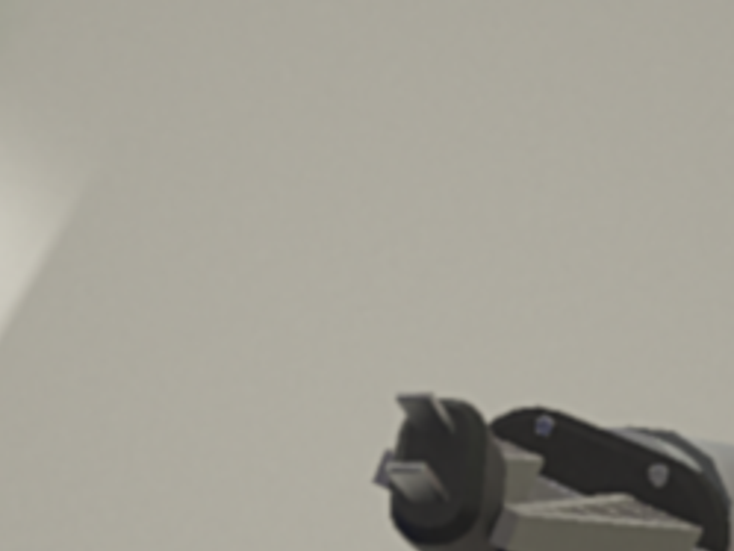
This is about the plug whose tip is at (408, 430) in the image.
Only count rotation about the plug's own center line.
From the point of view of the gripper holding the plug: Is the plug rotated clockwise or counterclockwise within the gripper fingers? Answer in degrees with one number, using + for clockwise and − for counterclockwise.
25
